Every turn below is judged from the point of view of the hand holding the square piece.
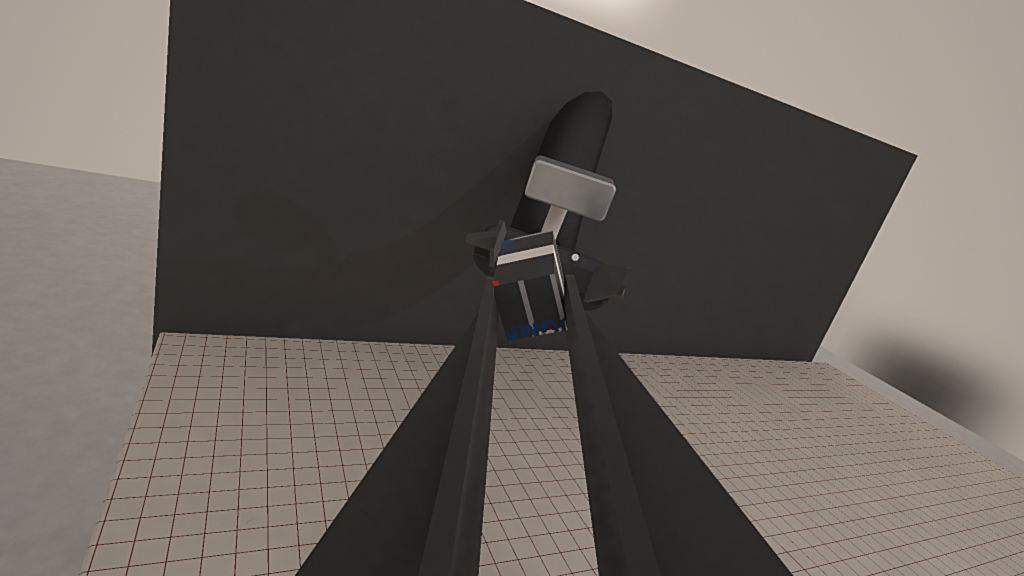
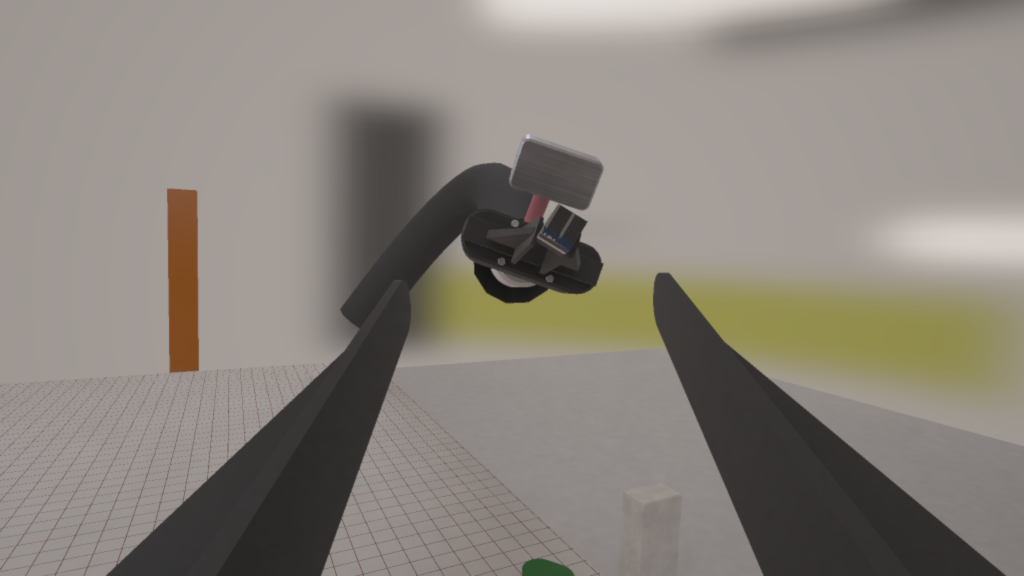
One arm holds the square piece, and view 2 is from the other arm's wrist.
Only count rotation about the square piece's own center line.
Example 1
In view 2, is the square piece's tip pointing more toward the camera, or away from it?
Toward
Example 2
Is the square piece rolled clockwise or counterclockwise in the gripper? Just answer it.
Counterclockwise
